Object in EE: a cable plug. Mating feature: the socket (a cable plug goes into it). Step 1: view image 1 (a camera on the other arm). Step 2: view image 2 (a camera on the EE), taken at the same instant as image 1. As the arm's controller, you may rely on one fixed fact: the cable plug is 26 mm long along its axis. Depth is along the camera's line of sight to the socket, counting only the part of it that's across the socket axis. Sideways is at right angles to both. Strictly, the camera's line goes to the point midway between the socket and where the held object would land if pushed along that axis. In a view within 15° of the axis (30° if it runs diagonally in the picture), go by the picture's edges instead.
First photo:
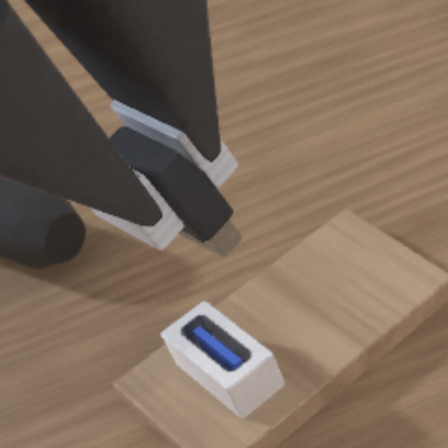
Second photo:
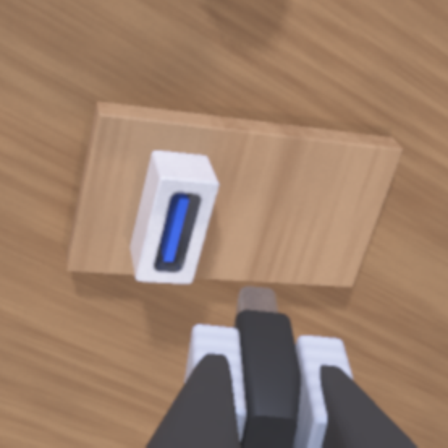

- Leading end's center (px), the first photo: [204, 231]
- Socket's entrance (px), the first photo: [215, 342]
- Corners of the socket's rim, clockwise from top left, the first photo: [177, 330], [201, 312], [254, 354], [230, 374]
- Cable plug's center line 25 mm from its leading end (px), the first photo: [139, 152]
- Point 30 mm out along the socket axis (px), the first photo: [169, 246]
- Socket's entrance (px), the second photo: [177, 233]
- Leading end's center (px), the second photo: [249, 332]
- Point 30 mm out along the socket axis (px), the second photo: [209, 342]
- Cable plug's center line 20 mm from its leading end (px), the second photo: [260, 430]
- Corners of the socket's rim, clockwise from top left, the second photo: [171, 191], [202, 194], [181, 272], [151, 271]
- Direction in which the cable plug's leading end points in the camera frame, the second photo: [0.00, -0.33, 0.94]
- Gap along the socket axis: 27.7 mm
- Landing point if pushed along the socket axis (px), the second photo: [213, 234]
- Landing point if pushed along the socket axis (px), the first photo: [243, 320]
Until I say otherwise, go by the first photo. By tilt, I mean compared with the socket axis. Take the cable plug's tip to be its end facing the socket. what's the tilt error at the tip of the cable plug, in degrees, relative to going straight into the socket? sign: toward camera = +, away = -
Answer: -4°
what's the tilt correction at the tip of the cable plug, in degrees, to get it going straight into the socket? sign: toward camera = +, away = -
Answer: +4°
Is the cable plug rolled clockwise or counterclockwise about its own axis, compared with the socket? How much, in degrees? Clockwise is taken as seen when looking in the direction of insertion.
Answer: Counterclockwise, 6°
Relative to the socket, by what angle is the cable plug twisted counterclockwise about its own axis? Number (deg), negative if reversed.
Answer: 6
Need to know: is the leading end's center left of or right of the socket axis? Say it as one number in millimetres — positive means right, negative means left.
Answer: 7.3
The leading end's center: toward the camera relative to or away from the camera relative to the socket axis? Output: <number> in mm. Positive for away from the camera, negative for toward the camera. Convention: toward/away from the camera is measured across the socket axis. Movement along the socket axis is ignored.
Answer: 3.0
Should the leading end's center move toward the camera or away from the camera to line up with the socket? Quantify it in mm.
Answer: Toward, 3.0 mm
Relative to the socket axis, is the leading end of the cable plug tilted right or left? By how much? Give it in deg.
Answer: Right, 11°
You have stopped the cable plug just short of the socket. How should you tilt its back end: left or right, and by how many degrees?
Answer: Right, 11°
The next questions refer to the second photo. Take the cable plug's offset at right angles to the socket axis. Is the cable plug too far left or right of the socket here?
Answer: right
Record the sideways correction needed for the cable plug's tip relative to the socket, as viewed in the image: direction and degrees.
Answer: Left, 10°
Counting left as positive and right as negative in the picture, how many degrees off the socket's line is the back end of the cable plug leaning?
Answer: 10°
